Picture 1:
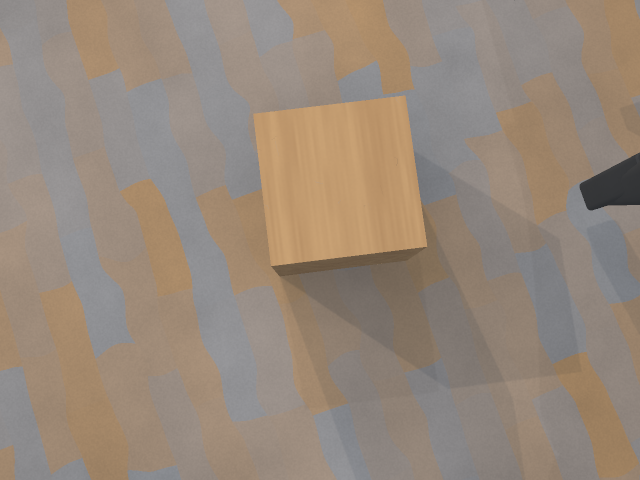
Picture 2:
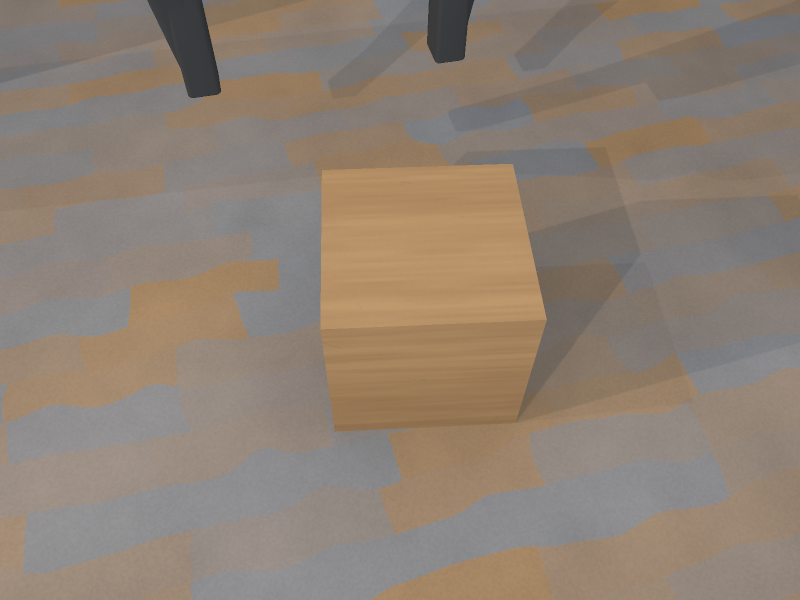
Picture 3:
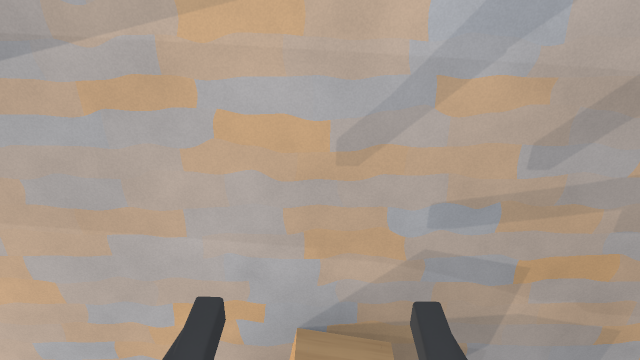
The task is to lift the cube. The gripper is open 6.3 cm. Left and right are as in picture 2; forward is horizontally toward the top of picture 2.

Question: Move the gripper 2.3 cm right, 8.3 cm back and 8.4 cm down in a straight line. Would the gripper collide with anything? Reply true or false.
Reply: true
